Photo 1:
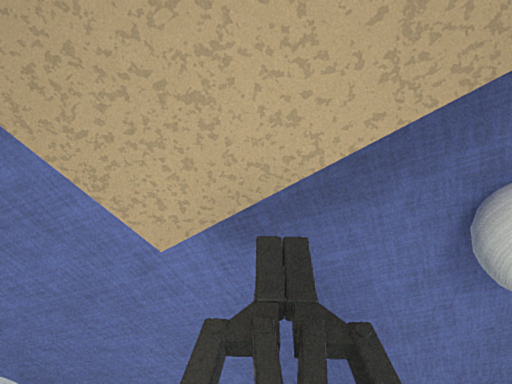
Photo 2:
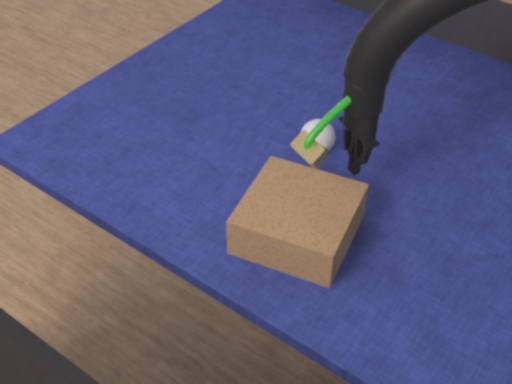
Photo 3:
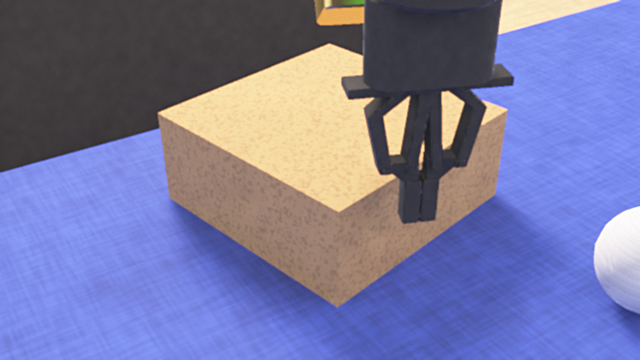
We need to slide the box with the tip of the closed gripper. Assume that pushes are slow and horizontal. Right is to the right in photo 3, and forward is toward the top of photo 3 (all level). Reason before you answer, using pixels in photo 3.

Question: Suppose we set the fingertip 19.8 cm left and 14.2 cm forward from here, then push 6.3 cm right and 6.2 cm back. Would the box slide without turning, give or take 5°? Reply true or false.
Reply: Center of mass: (332, 155)
Path: (141, 111) to (213, 151)
Looking along the push, its line passes 9.3 cm right of the center of mass.
Pushing on the right turns it counterclockwise.
Answer: false
